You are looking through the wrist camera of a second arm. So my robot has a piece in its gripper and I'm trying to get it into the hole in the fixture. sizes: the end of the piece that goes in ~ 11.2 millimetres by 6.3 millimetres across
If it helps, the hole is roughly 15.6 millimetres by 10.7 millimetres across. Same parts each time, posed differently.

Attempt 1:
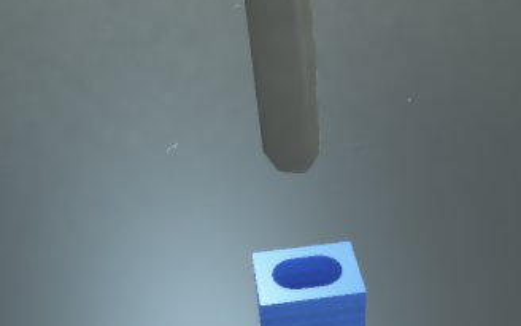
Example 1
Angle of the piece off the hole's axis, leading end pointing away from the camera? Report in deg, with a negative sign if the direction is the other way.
1.7
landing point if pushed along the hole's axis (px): [299, 271]
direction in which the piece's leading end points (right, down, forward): [0.05, 0.68, 0.73]

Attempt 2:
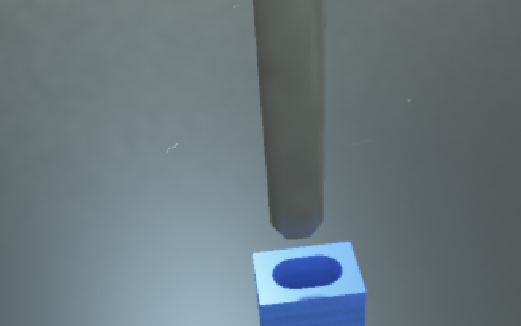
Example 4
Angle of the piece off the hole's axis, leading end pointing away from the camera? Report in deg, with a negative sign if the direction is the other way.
8.2
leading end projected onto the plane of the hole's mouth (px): [299, 271]
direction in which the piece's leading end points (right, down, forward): [0.00, 0.59, 0.81]

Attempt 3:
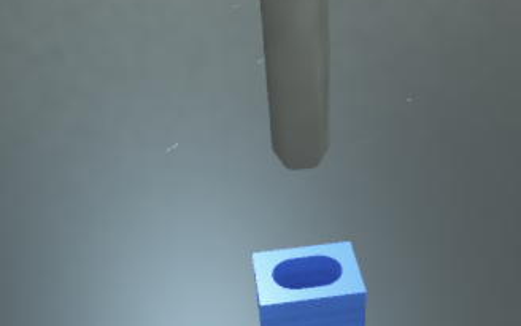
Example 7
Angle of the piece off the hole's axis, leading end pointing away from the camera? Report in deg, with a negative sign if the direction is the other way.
0.0
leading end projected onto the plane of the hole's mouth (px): [307, 271]
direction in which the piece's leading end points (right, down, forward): [0.03, 0.70, 0.71]

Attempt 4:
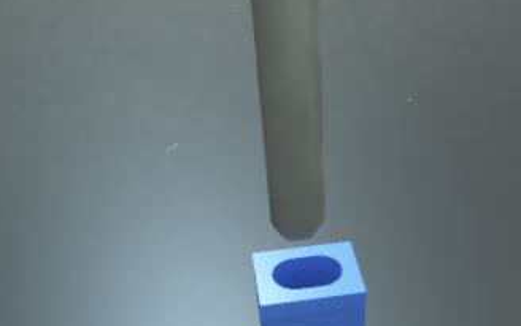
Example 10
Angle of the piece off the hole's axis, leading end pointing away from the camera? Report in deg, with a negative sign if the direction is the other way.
0.0
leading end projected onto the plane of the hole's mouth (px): [301, 276]
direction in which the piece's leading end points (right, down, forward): [0.03, 0.70, 0.71]
